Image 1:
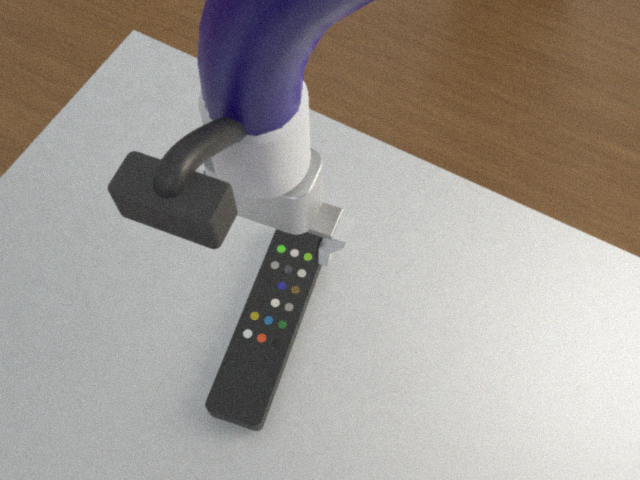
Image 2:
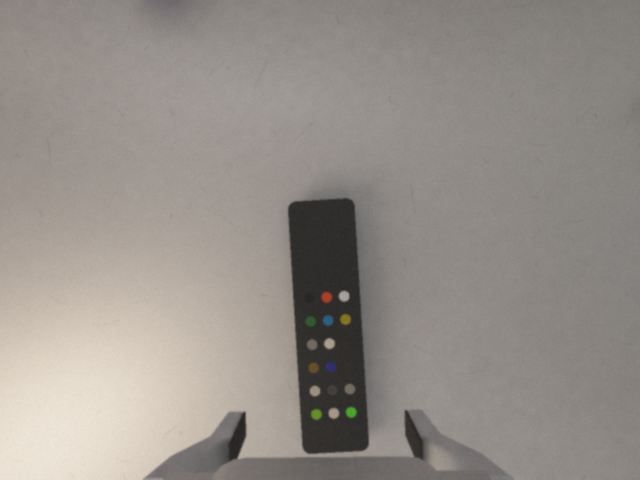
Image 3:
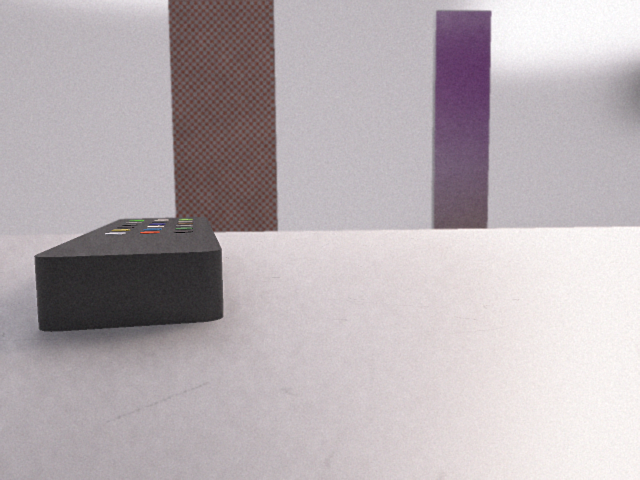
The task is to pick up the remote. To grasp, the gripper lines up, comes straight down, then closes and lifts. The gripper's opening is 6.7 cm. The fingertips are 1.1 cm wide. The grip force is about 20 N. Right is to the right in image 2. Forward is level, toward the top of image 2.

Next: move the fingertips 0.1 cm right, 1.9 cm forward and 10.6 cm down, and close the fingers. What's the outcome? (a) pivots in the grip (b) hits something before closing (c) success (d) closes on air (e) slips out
c

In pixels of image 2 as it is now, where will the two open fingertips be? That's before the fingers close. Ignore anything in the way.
[277, 324] and [373, 323]

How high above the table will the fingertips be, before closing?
1.6 cm

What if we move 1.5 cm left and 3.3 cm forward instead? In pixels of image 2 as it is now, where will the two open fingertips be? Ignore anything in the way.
[211, 345] and [369, 343]

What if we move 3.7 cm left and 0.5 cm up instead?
[153, 429] and [316, 427]

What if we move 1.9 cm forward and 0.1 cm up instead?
[246, 379] and [404, 378]

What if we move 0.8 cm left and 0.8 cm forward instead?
[228, 404] and [386, 403]

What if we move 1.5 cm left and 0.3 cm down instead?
[212, 420] and [368, 419]

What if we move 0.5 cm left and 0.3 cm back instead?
[234, 431] and [392, 429]

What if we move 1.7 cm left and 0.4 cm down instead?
[209, 418] and [362, 417]

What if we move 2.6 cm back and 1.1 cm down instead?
[251, 468] and [399, 467]
